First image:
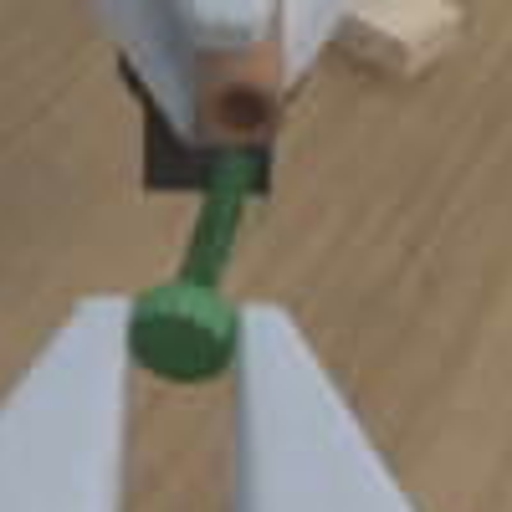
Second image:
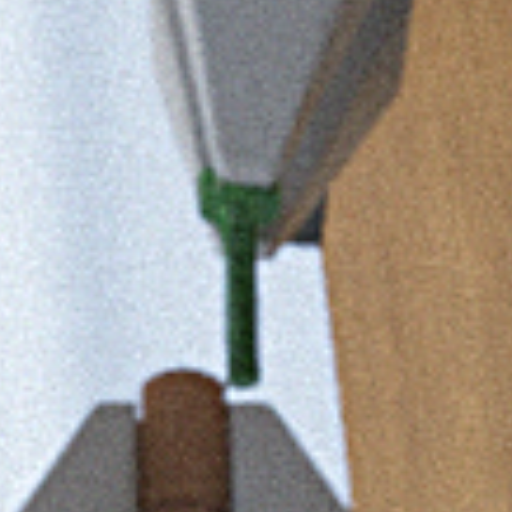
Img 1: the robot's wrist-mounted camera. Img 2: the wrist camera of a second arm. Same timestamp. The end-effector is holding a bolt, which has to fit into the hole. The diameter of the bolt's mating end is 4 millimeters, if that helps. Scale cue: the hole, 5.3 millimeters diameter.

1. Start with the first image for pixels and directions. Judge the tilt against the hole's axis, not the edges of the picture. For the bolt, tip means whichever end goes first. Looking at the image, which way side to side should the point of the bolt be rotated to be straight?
Left
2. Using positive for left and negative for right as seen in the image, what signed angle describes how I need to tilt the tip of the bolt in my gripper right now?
11°
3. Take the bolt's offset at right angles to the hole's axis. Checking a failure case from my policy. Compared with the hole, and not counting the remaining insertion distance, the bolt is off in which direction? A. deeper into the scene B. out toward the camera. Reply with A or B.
A
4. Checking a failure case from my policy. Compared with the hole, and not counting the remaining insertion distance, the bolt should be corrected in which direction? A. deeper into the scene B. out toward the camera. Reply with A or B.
B
